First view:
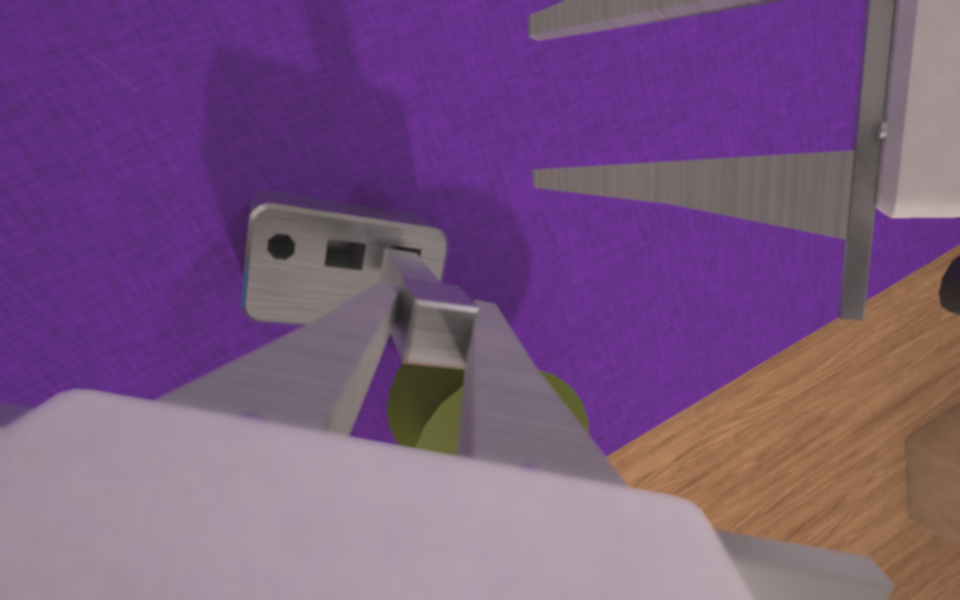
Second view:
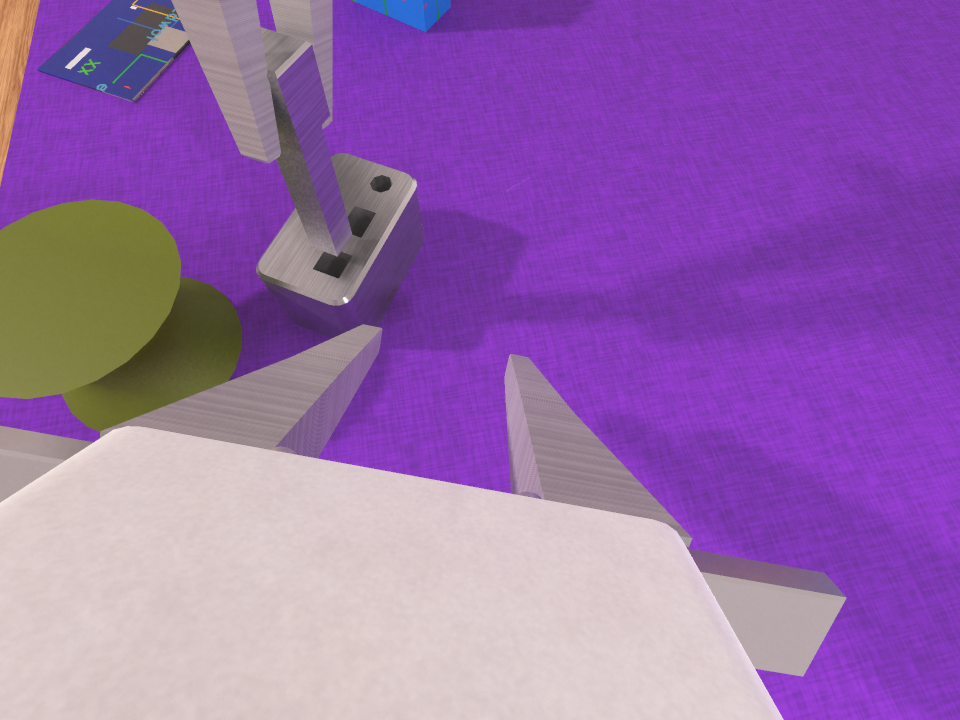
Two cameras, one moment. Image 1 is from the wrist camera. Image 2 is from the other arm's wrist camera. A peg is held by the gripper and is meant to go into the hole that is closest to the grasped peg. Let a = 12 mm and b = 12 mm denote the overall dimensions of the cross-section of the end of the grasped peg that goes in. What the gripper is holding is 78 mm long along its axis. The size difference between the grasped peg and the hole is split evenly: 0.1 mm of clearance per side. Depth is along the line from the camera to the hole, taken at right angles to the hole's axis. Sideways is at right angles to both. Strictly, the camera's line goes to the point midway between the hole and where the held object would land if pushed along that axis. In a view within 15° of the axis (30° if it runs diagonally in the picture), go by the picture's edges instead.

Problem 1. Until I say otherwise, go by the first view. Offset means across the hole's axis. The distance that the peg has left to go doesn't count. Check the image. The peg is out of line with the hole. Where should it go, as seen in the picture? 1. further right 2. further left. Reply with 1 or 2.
1
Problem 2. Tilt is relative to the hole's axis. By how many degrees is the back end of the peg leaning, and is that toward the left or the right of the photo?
4°, toward the left.
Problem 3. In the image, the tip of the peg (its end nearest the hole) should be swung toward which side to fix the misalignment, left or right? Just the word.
left
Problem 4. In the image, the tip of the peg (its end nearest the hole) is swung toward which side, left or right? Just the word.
right
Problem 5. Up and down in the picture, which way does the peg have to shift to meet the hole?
Down
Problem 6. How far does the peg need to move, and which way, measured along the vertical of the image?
1.0 mm toward the bottom
